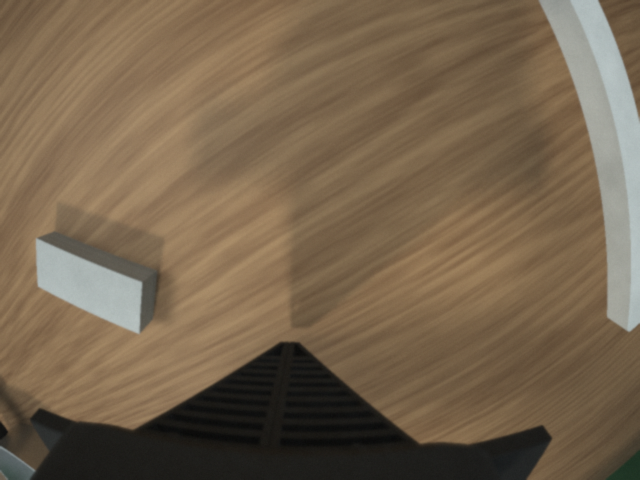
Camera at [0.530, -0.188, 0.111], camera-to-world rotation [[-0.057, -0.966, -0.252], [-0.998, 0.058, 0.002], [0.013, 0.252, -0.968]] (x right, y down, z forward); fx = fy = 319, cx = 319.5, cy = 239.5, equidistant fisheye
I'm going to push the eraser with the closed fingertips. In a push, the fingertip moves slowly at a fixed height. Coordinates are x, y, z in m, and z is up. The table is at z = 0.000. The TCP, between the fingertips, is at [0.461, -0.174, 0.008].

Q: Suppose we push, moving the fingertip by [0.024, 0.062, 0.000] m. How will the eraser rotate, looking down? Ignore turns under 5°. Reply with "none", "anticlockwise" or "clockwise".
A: none
